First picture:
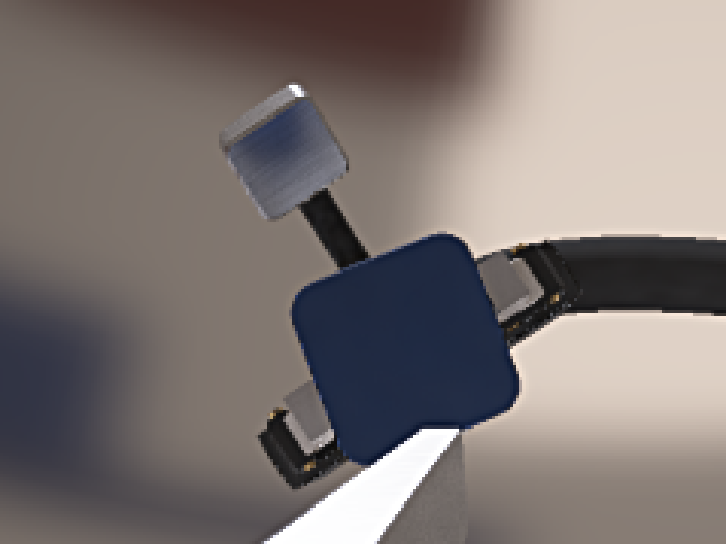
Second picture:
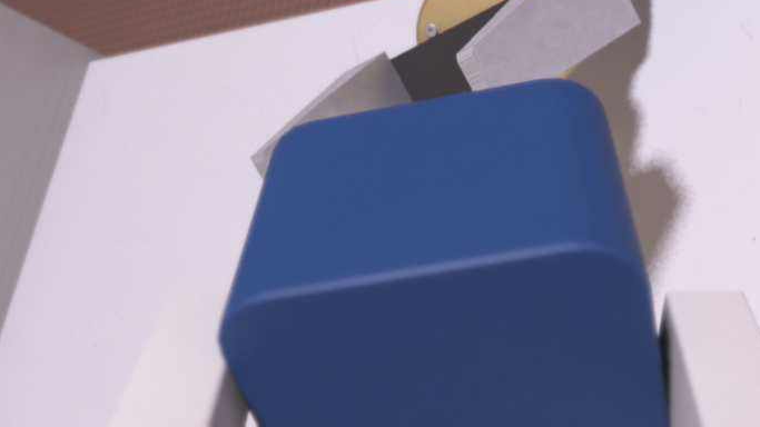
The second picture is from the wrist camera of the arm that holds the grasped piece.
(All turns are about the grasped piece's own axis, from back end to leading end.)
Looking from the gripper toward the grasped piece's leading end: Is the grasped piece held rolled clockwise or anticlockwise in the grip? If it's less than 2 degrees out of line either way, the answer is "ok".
anticlockwise
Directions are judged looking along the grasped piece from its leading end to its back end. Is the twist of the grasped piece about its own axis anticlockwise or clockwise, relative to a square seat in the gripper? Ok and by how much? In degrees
12.2 degrees clockwise
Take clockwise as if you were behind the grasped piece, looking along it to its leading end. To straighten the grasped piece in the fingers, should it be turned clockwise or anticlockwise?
clockwise
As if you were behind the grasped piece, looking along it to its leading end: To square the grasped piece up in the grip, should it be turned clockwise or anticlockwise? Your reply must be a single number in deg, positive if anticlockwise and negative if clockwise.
-12.2
